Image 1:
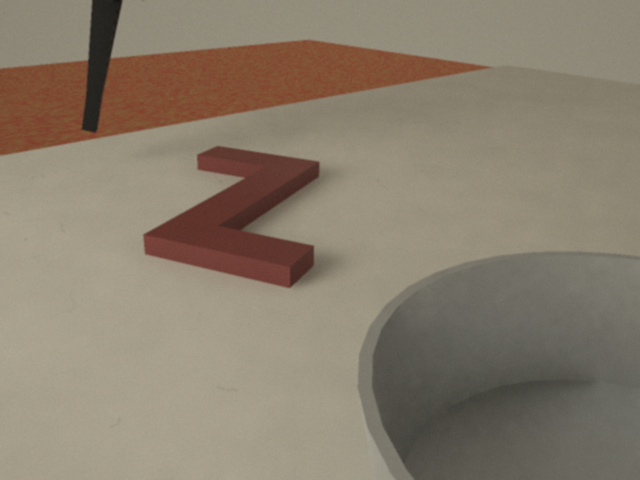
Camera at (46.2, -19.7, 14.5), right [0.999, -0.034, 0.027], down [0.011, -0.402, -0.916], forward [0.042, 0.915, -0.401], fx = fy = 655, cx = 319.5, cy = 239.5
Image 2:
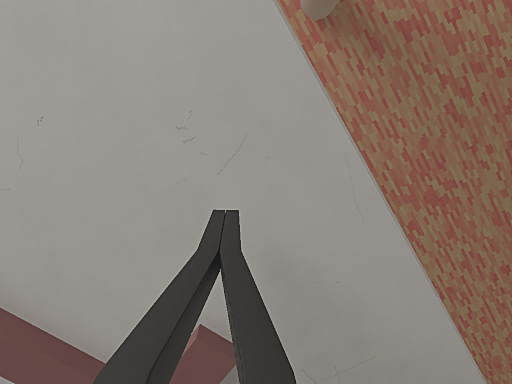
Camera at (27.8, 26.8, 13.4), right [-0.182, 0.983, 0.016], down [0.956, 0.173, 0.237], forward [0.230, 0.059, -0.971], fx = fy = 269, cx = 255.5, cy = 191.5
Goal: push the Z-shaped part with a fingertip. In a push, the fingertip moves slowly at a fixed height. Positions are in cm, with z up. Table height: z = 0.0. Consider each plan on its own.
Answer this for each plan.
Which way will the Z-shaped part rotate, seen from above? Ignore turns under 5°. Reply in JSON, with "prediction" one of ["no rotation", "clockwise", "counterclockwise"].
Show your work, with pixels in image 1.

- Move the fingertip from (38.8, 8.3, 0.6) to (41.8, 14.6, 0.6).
Center of mass: (245, 200)
Path: (134, 270) to (213, 221)
Looking along the push, its line passes 0.1 cm right of the center of mass.
That leaves almost no lever to turn it.
Answer: {"prediction": "no rotation"}

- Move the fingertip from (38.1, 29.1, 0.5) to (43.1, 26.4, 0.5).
Center of mass: (245, 200)
Path: (187, 150) to (250, 161)
Looking along the push, its line passes 7.3 cm left of the center of mass.
Pushing on the left turns it clockwise.
Answer: {"prediction": "clockwise"}

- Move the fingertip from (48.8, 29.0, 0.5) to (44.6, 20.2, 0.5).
Center of mass: (245, 200)
Path: (327, 153) to (267, 190)
Looking along the push, its line passes 0.2 cm left of the center of mass.
That leaves almost no lever to turn it.
Answer: {"prediction": "no rotation"}

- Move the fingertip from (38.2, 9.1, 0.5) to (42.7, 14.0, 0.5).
Center of mass: (245, 200)
Path: (125, 265) to (230, 227)
Looking along the push, its line passes 2.3 cm right of the center of mass.
Pushing on the right turns it counterclockwise.
Answer: {"prediction": "counterclockwise"}

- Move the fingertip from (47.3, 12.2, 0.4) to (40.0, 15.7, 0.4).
Center of mass: (245, 200)
Path: (312, 242) to (185, 216)
Looking along the push, its line passes 3.5 cm left of the center of mass.
Pushing on the left turns it clockwise.
Answer: {"prediction": "clockwise"}
